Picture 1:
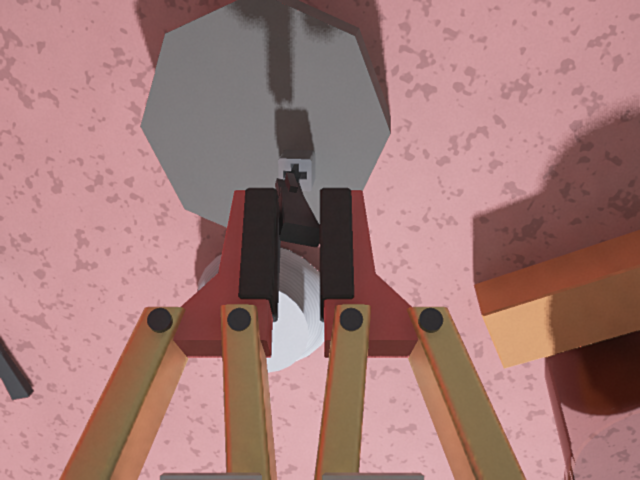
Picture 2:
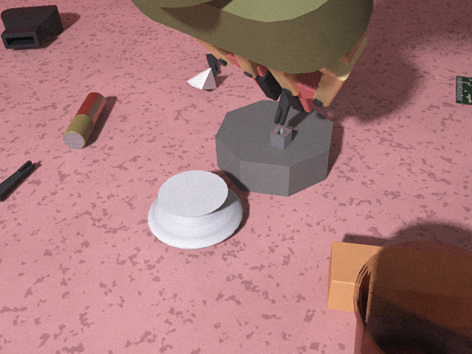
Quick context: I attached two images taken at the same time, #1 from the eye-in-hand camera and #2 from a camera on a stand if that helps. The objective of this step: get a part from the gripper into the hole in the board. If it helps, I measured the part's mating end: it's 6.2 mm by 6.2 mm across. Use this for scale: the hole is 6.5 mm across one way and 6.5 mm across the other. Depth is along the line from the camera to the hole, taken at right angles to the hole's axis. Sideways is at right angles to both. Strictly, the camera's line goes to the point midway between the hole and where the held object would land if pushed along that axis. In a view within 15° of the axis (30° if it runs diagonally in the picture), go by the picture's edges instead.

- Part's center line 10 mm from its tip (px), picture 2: (283, 107)
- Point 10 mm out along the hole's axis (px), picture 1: (289, 188)
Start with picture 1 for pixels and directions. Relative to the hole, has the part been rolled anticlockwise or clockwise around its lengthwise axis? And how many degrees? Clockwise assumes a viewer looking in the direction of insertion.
16° clockwise
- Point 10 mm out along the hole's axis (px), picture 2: (281, 115)
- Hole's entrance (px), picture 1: (295, 175)
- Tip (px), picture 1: (287, 183)
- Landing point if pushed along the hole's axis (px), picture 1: (290, 176)
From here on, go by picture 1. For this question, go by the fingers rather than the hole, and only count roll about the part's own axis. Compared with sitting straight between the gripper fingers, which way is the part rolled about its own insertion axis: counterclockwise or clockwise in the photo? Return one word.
clockwise
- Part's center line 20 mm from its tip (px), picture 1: (295, 213)
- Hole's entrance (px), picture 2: (281, 131)
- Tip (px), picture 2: (279, 121)
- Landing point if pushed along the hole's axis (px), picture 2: (279, 130)
